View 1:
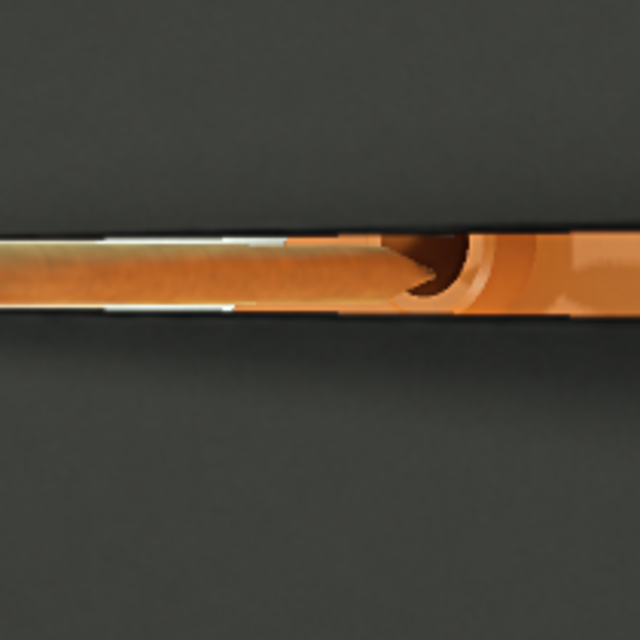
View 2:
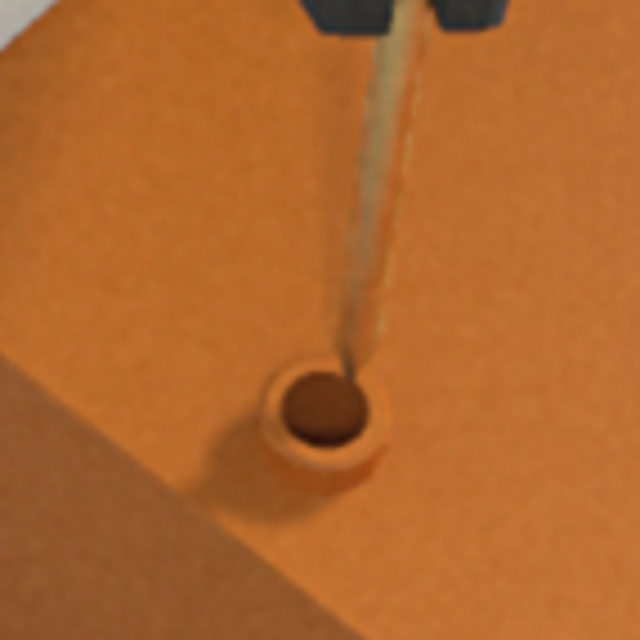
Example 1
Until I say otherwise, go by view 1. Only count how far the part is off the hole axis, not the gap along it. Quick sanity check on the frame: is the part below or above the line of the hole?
Below
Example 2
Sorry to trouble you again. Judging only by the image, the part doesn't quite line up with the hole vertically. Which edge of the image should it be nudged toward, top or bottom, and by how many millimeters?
Top, 1.7 mm
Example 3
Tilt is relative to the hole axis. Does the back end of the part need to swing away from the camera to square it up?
Yes
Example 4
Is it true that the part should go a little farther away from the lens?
Yes
